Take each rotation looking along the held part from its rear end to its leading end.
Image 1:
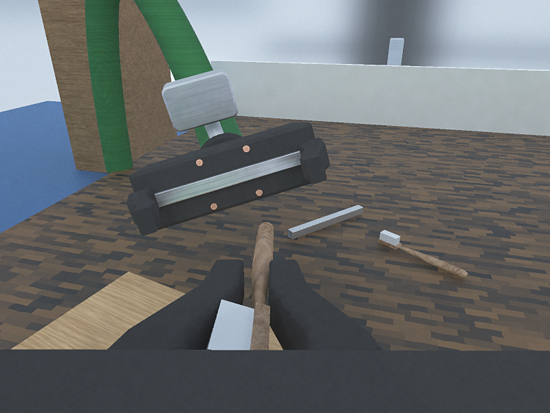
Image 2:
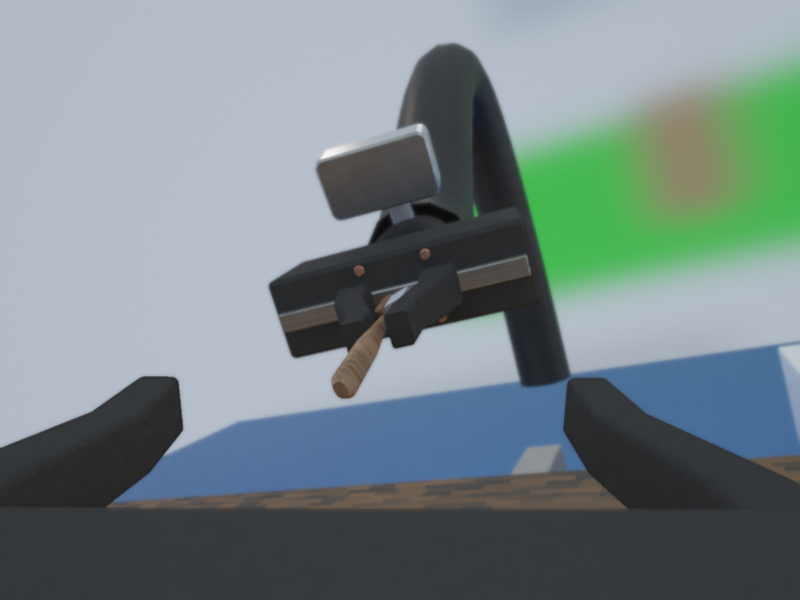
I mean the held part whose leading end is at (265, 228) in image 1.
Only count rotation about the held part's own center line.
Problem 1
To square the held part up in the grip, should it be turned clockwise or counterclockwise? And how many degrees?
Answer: counterclockwise, 18°

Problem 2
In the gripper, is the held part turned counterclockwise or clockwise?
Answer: clockwise
